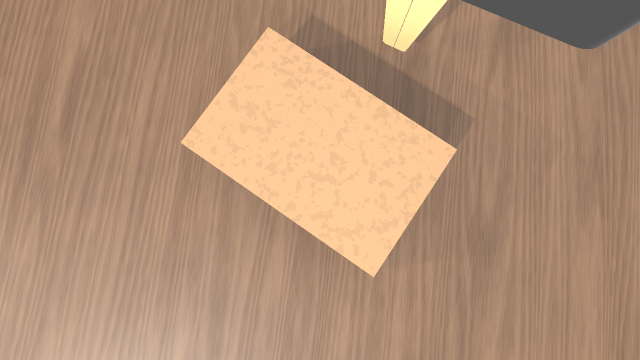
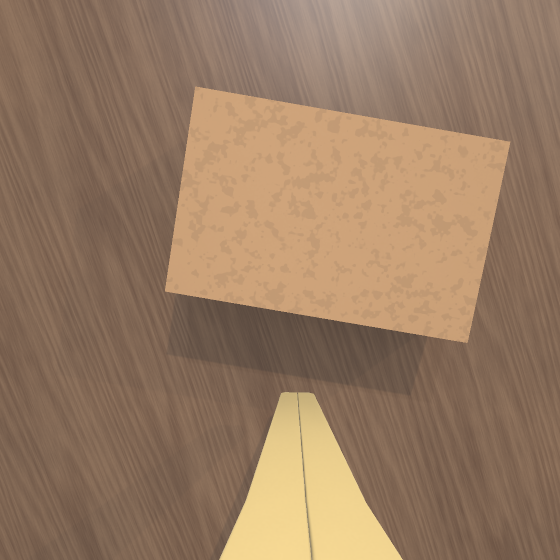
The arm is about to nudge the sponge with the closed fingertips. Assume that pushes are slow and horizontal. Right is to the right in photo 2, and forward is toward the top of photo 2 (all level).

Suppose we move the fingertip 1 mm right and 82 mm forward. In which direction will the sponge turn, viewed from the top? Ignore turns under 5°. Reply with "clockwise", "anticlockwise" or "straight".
clockwise
